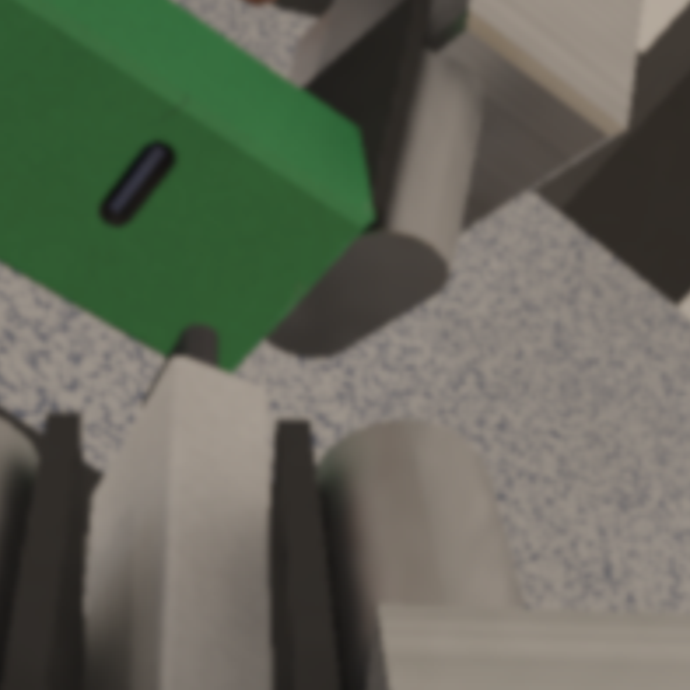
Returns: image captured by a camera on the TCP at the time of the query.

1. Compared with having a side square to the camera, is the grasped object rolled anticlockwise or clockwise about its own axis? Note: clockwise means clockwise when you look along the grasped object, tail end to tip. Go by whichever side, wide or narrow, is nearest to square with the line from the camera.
Clockwise
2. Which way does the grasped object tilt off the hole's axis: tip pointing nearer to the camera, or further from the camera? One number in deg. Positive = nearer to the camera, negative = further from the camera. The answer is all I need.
2
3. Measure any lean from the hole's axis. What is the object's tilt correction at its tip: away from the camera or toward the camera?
The tip needs 2° away from the camera.
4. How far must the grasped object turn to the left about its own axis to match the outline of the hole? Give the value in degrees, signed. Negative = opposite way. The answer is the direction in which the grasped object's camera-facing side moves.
-11
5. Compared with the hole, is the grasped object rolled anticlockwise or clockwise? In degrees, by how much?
Anticlockwise, 11 degrees
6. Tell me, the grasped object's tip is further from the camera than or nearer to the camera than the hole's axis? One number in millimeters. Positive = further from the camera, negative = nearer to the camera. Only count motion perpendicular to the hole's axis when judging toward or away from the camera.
-3.7
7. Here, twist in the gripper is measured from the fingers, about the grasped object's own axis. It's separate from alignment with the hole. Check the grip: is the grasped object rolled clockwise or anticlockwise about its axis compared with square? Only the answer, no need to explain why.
Clockwise
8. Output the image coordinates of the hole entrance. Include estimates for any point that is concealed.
(136, 184)
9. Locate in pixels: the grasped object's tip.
(179, 369)
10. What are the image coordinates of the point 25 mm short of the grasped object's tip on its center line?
(171, 663)
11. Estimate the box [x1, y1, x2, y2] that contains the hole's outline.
[97, 141, 176, 226]
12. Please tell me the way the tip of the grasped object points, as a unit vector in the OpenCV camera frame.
[0.00, -0.70, 0.71]
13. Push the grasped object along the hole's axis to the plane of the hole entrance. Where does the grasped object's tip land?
(178, 143)
